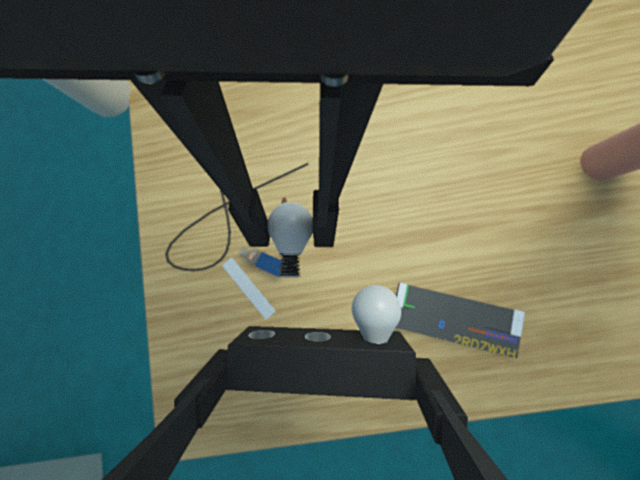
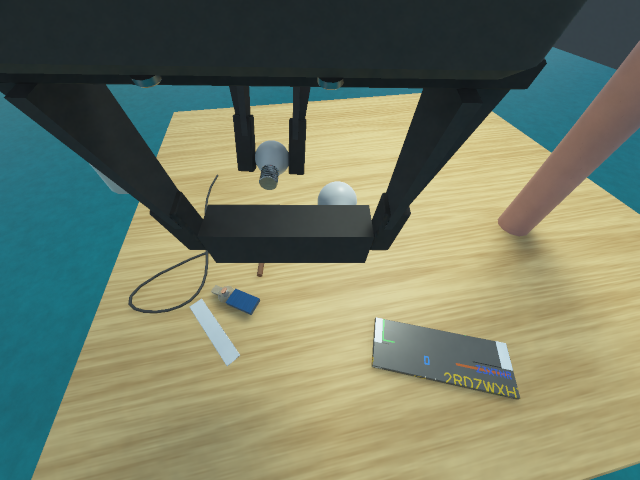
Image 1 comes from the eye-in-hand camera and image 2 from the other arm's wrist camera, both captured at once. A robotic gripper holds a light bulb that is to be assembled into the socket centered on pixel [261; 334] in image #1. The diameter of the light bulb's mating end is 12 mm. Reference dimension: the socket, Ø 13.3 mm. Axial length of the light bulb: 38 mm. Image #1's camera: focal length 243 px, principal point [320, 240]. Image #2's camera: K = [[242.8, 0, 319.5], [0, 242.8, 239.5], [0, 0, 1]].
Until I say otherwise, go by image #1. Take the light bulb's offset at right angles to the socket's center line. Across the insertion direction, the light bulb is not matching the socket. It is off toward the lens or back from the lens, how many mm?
Toward the lens, 3.2 mm.
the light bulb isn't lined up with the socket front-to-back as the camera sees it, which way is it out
forward, toward the camera
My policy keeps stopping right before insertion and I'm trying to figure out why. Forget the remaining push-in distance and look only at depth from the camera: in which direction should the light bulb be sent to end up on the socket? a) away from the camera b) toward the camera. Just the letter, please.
a
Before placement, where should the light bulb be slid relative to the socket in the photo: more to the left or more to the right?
It should be slid more to the left.
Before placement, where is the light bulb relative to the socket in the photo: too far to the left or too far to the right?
It's too far to the right.
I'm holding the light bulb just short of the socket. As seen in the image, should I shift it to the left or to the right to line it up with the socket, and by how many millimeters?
To the left, 13.6 mm
